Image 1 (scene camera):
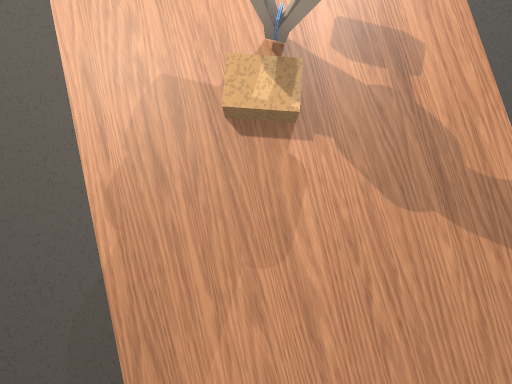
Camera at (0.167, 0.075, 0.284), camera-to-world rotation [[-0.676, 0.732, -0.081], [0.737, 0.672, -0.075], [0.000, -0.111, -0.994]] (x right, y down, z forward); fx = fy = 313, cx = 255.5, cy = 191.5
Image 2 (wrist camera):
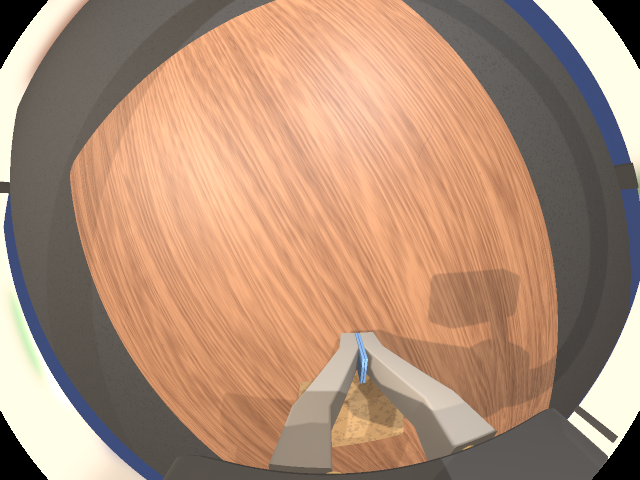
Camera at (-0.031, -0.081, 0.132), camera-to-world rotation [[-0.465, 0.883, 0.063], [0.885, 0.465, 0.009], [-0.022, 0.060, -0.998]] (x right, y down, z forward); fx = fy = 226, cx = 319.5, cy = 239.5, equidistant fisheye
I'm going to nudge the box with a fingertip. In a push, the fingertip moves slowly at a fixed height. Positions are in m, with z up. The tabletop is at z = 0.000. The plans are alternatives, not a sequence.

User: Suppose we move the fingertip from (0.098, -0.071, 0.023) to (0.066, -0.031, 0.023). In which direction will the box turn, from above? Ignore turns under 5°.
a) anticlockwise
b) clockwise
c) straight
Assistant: b

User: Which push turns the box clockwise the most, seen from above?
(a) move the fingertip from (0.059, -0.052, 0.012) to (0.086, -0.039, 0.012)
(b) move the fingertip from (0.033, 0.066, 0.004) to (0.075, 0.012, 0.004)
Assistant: (b)
